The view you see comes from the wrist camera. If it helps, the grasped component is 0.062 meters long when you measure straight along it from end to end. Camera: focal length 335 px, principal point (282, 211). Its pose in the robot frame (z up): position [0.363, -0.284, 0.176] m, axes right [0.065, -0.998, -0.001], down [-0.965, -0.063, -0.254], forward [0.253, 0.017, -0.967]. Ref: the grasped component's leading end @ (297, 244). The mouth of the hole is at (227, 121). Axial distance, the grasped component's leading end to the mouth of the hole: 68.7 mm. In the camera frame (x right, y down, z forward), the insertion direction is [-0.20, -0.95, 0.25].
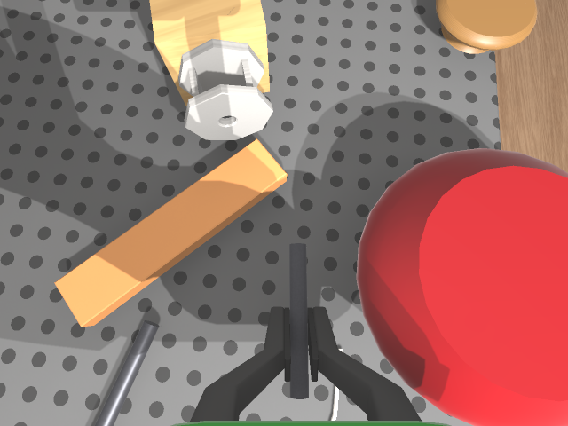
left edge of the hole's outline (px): (219, 123)
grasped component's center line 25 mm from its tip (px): (298, 302)
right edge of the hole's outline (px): (236, 120)
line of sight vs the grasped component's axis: 81.4°
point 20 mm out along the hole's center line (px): (234, 157)
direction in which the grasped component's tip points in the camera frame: [0.00, -0.97, 0.25]
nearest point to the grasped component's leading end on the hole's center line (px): (251, 254)
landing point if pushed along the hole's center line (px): (269, 111)
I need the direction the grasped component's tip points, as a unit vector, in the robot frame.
[1.00, 0.07, 0.01]
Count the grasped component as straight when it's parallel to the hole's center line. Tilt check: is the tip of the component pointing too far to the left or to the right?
right
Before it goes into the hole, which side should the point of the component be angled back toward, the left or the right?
It should be angled back toward the left.
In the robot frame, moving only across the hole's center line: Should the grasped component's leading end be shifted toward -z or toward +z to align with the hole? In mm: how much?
-z, 2 mm
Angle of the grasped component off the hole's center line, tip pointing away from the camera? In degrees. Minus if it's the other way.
-0.5
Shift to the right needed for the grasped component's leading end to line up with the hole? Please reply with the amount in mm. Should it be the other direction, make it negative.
-21
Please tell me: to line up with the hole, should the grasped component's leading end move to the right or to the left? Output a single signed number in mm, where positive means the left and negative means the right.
21
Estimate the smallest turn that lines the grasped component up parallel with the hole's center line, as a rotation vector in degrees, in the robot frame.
[0, 0, 11]
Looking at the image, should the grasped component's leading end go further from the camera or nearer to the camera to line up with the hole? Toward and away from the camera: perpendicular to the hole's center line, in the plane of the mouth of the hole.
further
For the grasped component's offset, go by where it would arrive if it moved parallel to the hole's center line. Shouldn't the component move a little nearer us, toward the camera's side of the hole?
No
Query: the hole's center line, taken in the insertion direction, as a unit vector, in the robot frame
[0.97, 0.26, 0.00]
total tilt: 11.5°
